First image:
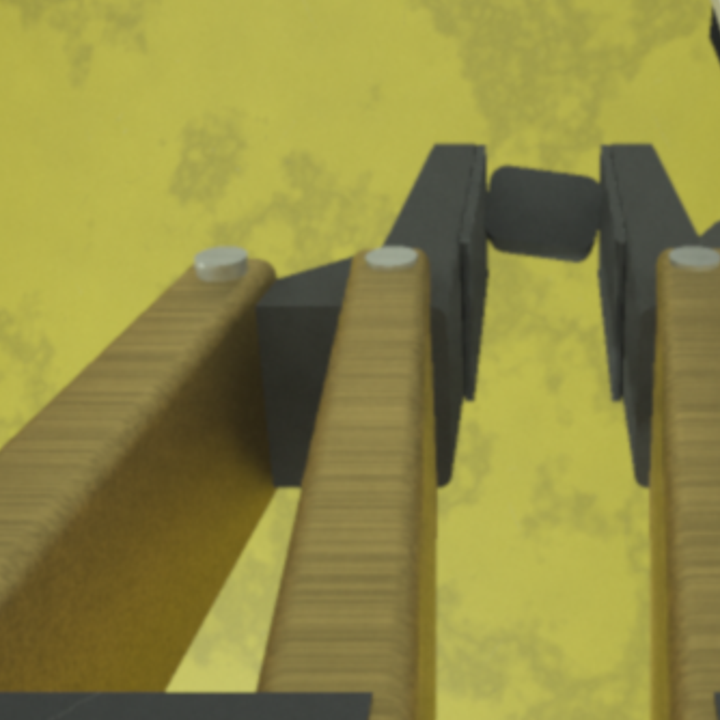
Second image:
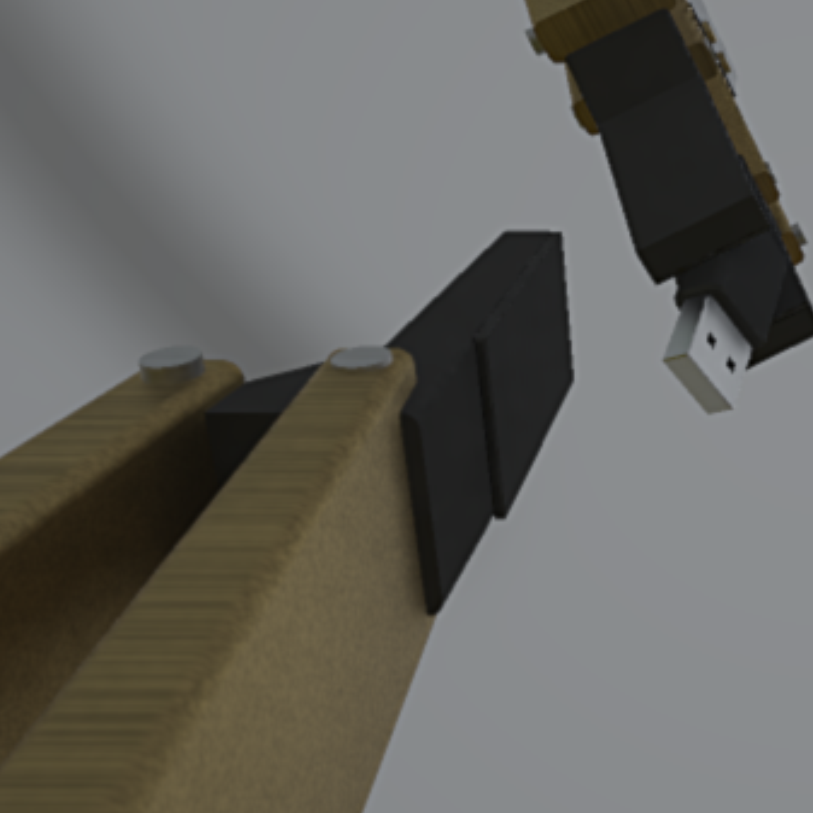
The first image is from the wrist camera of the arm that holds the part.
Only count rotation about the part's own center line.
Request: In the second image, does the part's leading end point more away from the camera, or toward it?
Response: Toward
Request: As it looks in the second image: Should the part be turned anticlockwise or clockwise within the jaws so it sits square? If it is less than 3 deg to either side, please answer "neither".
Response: Clockwise
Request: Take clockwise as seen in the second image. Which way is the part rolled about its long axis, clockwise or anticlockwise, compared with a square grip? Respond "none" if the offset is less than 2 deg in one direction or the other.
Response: Anticlockwise
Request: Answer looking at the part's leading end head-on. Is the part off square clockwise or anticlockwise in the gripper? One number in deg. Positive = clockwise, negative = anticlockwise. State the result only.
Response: -8
